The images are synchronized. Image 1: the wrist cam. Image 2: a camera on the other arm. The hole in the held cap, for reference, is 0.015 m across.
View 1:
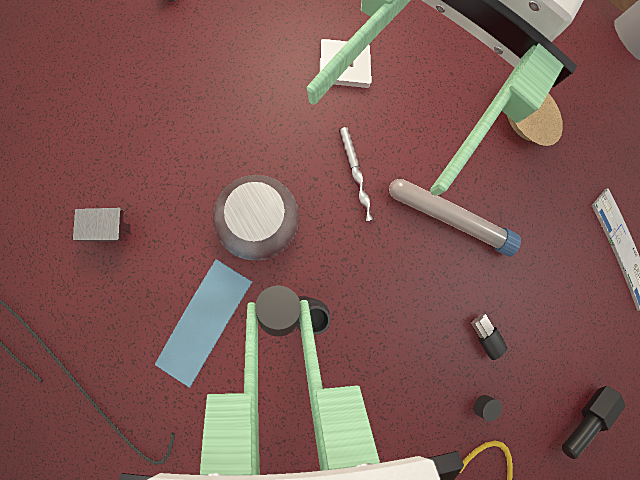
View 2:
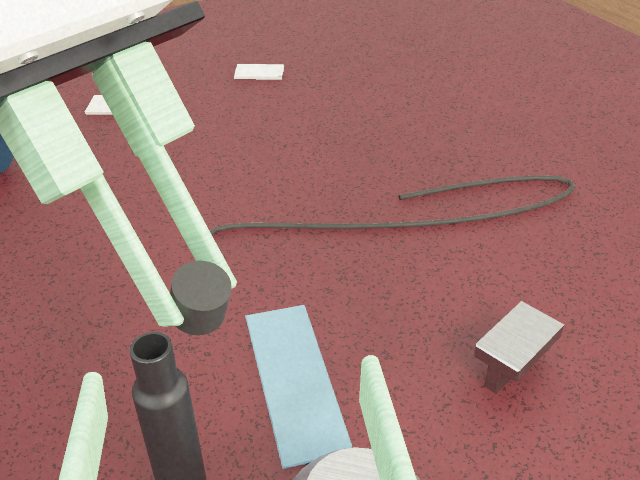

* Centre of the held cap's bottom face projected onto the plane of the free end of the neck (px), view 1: (278, 315)
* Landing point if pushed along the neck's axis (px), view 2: (198, 321)
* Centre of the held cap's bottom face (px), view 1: (278, 316)
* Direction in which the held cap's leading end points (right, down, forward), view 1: [-0.10, 0.44, 0.89]

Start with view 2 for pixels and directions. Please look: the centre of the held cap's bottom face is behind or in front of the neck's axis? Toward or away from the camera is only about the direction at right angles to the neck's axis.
Behind

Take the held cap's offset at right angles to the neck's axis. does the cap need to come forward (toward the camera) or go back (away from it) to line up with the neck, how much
forward, 6.3 mm
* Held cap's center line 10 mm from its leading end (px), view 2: (200, 294)
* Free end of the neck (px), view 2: (150, 346)
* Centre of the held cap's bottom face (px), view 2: (197, 310)

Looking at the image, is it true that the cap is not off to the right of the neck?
No

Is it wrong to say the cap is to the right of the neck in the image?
No
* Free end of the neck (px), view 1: (316, 320)

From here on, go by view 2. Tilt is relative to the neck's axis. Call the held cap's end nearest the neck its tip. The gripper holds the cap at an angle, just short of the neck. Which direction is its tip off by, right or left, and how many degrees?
Left, 9.4 degrees

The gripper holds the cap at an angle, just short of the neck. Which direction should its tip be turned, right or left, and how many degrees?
Right, 9.4 degrees
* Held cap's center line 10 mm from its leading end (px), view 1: (278, 310)

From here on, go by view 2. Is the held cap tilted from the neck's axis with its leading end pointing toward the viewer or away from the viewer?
Away

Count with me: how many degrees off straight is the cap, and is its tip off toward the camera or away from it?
16.3 degrees, away from the camera.
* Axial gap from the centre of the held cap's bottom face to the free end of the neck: 5.0 mm
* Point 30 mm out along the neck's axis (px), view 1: (325, 327)
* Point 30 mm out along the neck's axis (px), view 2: (134, 275)
